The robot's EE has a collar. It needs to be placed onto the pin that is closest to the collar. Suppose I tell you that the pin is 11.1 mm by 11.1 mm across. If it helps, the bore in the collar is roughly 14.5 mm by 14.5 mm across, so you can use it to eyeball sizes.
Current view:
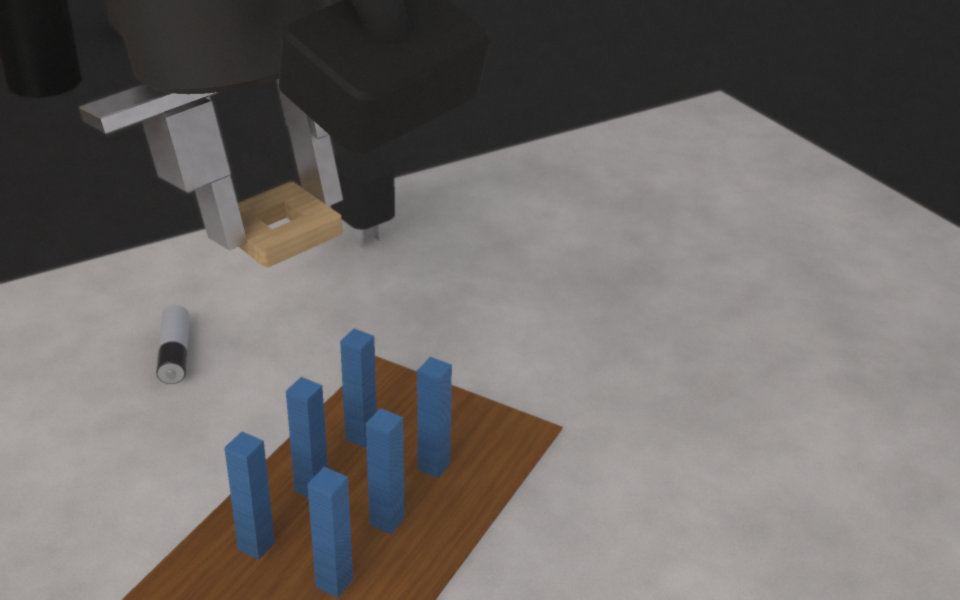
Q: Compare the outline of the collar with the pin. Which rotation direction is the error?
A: Clockwise
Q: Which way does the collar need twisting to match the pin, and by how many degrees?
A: Counterclockwise, 21°
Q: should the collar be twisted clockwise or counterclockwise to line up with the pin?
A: counterclockwise
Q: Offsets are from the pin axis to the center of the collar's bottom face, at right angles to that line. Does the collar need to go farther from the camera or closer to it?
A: Closer to the camera, by 7 mm.
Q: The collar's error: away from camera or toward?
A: Away from the camera.
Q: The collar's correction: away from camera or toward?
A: Toward the camera.
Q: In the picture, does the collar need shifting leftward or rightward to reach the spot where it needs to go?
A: It needs shifting rightward.
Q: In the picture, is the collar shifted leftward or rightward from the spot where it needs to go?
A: It's shifted leftward.
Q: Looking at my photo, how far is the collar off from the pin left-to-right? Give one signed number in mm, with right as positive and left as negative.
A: -4 mm
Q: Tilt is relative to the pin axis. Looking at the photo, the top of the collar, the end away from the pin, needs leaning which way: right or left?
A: right
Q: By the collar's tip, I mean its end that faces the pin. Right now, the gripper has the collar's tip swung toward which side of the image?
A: Right
